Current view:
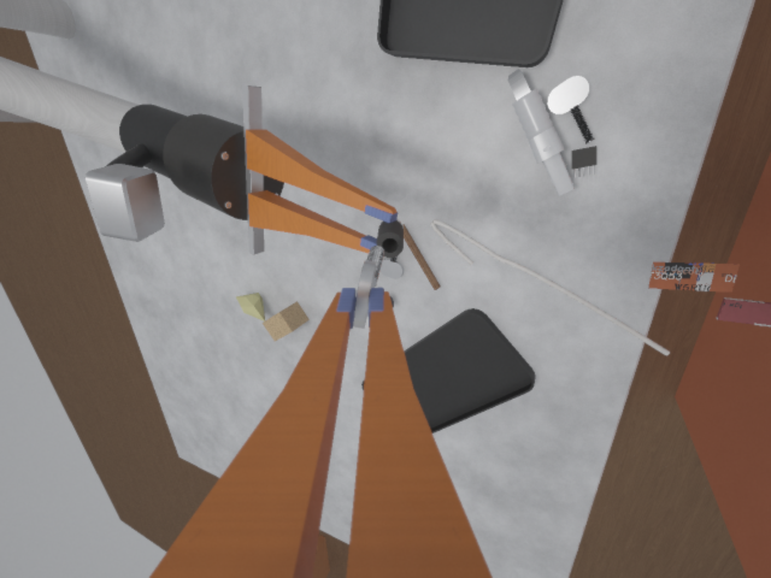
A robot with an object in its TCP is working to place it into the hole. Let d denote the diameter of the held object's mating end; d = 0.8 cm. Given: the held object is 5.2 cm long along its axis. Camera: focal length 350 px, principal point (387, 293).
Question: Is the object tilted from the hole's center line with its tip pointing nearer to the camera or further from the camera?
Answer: Nearer
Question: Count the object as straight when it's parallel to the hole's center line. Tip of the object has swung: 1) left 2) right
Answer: 2
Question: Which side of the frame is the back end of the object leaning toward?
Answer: Left
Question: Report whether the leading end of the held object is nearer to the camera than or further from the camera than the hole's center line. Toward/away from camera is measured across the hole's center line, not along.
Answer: Nearer
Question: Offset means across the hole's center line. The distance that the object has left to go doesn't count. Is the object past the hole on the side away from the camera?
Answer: No
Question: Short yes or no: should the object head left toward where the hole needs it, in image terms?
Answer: No
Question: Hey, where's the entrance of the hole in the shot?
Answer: (389, 245)
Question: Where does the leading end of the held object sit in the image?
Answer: (377, 252)
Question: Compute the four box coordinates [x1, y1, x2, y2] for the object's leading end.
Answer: [369, 245, 384, 258]
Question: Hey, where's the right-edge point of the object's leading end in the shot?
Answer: (384, 253)
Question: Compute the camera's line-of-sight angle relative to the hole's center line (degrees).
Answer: 23
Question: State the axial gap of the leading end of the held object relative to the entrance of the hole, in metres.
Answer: 0.0155
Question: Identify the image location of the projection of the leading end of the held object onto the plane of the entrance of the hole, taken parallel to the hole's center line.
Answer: (378, 240)
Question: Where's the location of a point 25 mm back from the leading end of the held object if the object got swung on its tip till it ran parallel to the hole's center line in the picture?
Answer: (373, 274)
